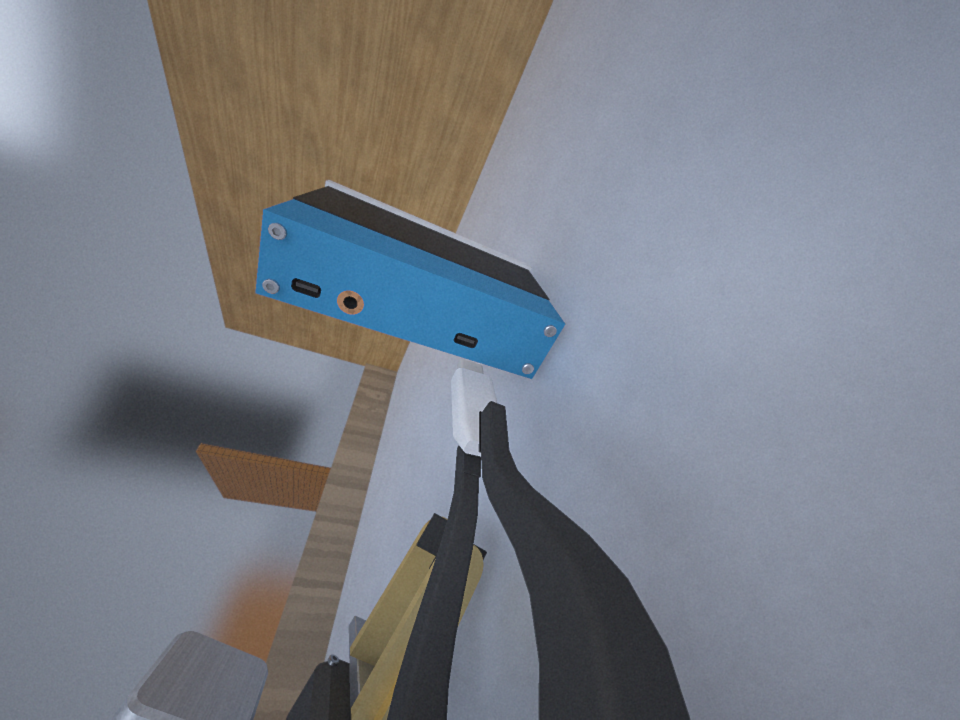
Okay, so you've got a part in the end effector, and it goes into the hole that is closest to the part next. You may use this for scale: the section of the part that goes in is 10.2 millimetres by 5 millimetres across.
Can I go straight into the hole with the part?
Yes. It's lined up and straight, so guide it straight in.
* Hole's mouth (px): (465, 340)
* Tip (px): (469, 366)
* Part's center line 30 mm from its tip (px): (476, 417)
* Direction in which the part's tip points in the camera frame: [-0.10, -0.53, 0.84]
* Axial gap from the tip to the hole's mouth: 21.3 mm
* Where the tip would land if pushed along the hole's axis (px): (466, 340)
